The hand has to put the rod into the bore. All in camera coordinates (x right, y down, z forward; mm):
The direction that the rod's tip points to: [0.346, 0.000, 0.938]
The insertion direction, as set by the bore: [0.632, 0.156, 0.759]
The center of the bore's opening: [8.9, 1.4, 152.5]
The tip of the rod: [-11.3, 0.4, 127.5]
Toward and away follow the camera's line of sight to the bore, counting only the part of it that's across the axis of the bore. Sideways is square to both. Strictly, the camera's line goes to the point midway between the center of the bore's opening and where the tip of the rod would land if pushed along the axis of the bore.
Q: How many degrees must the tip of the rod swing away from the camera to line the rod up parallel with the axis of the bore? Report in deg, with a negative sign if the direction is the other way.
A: -21

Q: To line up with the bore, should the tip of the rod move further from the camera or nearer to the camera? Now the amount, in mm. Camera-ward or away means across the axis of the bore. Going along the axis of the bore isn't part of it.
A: Further, 1.1 mm

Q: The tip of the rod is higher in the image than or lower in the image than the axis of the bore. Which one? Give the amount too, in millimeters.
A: Lower, 3.9 mm

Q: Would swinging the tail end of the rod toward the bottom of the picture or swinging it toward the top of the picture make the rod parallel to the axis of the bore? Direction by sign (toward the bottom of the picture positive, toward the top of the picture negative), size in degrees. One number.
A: -5
